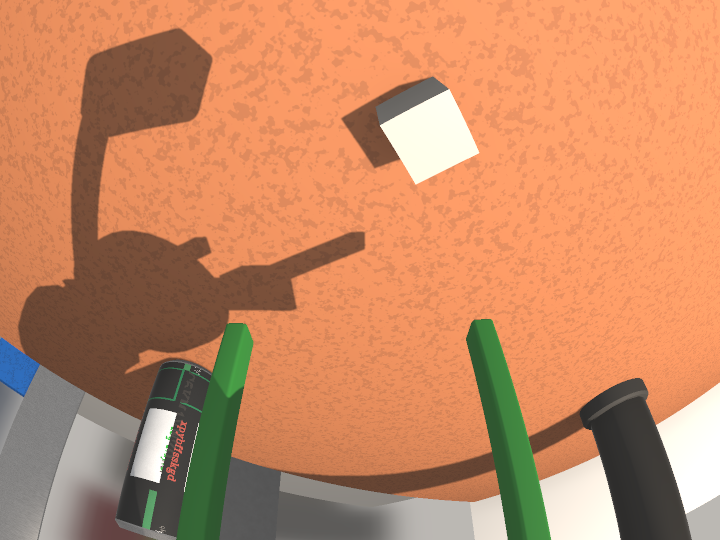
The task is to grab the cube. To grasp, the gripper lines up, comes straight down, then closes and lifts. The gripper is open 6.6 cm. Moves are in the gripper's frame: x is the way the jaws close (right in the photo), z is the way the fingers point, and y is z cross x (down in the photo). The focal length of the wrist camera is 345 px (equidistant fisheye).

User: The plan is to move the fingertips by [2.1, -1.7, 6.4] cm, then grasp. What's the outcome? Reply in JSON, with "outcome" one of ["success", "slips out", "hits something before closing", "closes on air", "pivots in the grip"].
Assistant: {"outcome": "closes on air"}
